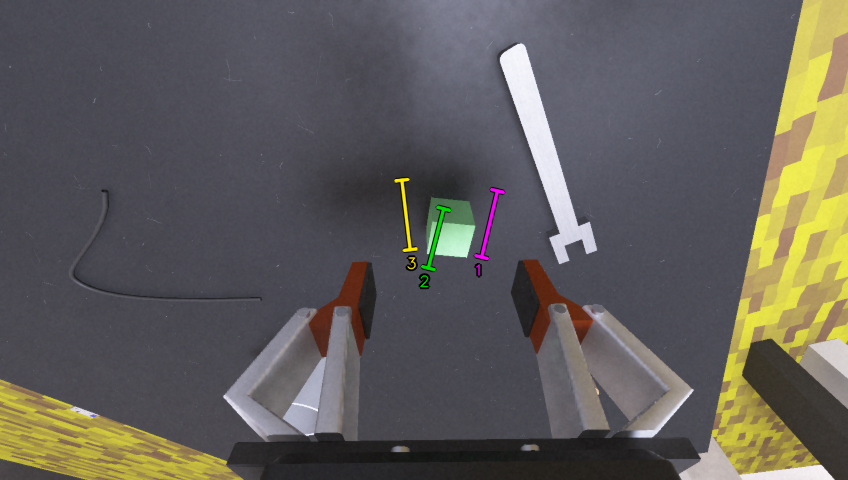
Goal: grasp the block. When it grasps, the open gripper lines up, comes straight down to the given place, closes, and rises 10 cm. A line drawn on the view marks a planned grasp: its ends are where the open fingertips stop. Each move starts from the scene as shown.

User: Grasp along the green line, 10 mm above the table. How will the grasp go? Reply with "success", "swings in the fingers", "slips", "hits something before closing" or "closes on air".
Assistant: hits something before closing

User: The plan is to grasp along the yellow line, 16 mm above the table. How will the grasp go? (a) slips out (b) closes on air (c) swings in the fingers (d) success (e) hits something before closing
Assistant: b

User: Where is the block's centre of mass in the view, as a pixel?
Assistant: [448, 226]
